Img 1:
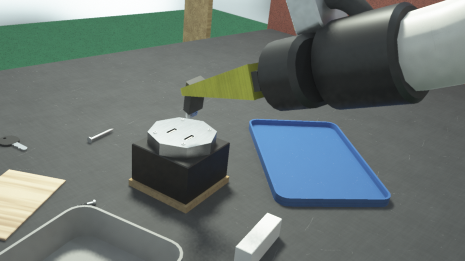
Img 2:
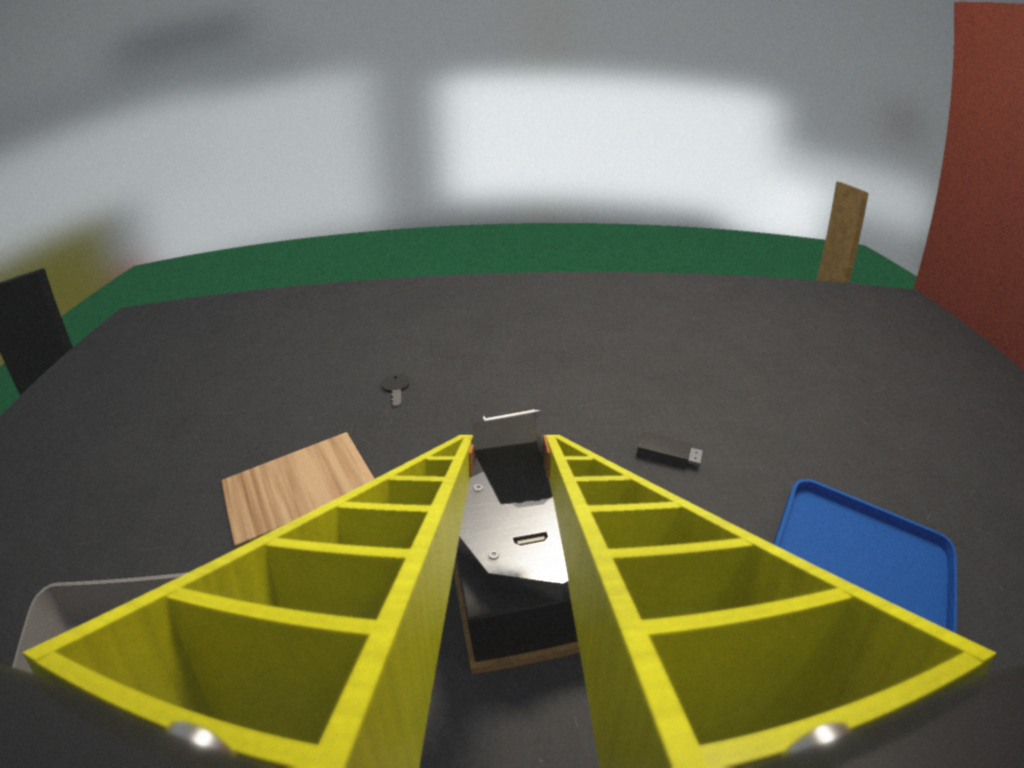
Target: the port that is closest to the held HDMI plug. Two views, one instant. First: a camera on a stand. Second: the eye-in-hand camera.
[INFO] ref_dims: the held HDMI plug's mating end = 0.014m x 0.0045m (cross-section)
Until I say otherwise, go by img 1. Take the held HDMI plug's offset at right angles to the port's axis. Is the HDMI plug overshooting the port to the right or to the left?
right
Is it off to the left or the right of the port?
right
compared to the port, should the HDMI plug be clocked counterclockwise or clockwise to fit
counterclockwise
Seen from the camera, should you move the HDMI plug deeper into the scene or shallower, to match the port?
Deeper
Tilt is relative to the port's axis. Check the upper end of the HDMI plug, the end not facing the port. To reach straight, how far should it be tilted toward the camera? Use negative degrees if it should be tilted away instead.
-19°
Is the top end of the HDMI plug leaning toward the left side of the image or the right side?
Right side
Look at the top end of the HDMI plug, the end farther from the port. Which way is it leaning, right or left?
Right
